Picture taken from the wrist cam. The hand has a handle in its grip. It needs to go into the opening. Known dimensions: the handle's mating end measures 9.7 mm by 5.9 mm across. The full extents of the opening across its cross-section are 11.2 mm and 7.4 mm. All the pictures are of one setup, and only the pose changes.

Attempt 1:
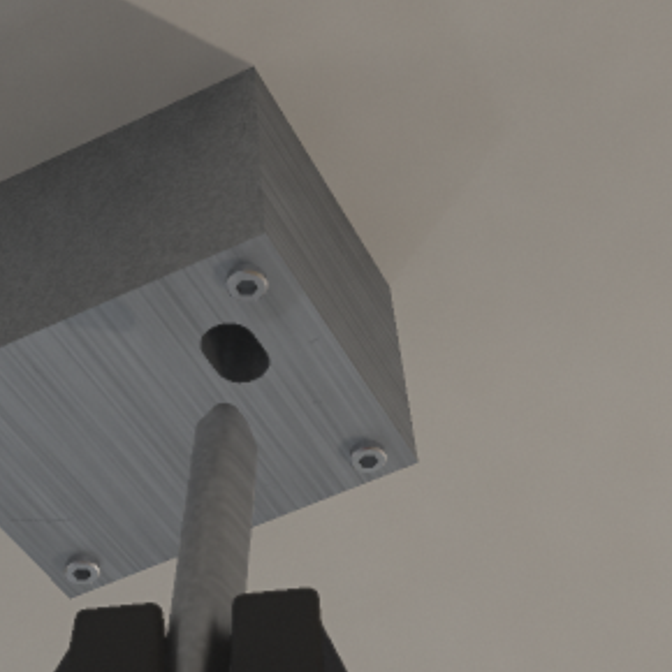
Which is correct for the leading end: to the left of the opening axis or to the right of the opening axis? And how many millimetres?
left, 1.0 mm
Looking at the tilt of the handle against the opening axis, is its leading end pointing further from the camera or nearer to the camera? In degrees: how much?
0°
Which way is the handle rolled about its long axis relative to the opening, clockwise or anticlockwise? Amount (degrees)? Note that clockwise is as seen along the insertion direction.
anticlockwise, 2°
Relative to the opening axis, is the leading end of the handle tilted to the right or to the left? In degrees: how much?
right, 6°
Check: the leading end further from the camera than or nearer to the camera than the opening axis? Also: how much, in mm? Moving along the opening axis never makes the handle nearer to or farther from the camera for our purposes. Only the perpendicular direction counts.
further, 1.0 mm
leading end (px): (229, 418)
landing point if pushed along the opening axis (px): (227, 359)

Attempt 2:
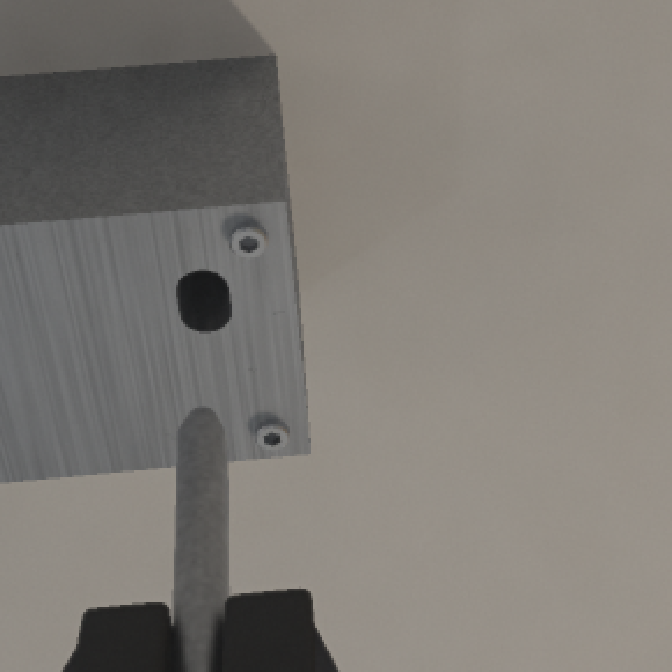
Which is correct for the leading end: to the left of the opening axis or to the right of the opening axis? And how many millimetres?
0.0 mm
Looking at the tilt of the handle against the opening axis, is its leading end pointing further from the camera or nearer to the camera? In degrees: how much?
0°
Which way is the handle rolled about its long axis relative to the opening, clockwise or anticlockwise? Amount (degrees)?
0°
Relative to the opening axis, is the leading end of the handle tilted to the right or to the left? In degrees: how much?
0°
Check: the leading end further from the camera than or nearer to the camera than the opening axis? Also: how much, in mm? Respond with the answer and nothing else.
0.0 mm
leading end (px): (203, 423)
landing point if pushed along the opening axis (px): (204, 301)

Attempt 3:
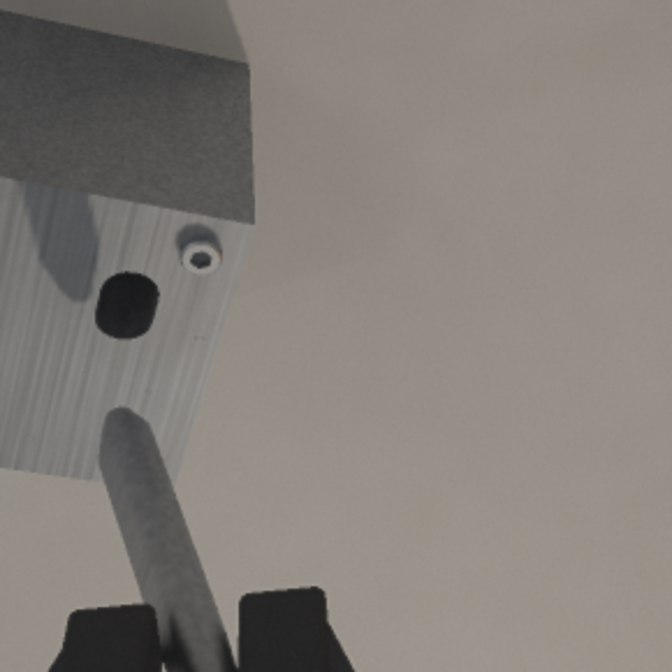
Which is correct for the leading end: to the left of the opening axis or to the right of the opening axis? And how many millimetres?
left, 0.2 mm
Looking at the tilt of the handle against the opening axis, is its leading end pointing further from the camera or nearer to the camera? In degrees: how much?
nearer, 1°
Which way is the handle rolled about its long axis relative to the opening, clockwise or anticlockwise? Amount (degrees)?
0°
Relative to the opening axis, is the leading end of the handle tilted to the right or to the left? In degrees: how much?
left, 17°
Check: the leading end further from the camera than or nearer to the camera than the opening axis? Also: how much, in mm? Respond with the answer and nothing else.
further, 10.4 mm
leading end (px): (117, 423)
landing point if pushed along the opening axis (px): (121, 367)

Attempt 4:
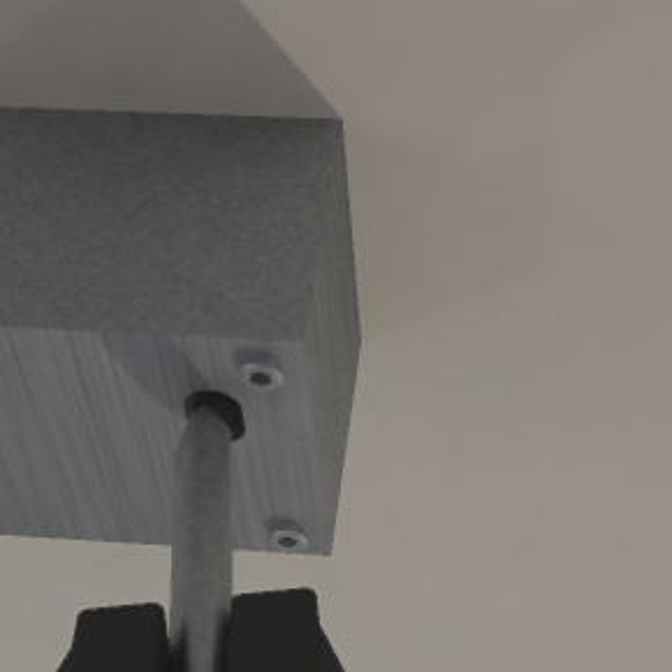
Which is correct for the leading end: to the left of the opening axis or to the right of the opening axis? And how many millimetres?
left, 1.3 mm
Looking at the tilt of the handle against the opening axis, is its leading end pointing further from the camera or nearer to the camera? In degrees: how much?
further, 12°
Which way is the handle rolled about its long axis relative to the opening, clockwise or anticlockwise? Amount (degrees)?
clockwise, 23°
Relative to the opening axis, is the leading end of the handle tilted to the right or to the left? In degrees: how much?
left, 8°
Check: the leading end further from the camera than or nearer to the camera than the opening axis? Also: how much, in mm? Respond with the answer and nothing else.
further, 0.7 mm
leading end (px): (202, 423)
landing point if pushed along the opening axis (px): (203, 418)

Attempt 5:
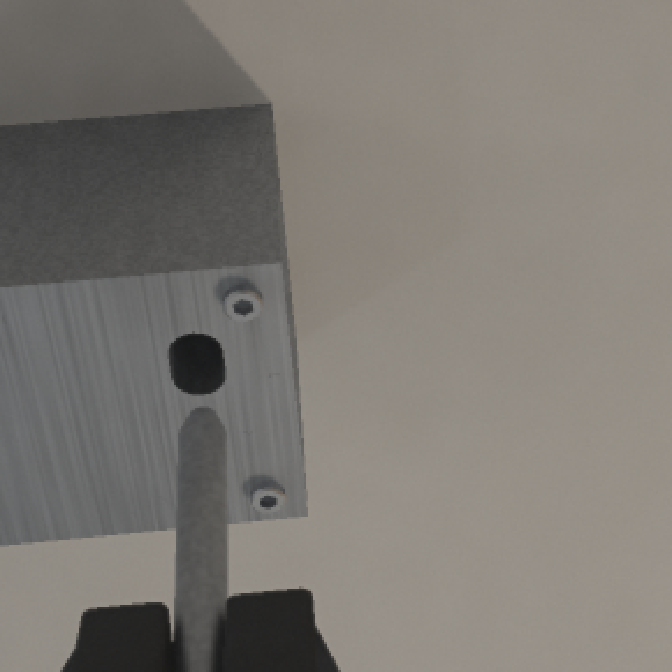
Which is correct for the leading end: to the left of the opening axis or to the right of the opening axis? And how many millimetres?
right, 0.8 mm
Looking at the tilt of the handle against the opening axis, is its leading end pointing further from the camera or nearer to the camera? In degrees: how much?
0°
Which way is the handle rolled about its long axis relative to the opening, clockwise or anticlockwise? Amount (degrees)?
clockwise, 6°
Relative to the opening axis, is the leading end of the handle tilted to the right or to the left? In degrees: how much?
0°
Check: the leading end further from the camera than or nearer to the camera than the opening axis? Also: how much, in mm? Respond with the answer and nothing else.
nearer, 2.3 mm
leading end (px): (203, 423)
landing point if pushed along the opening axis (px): (203, 351)
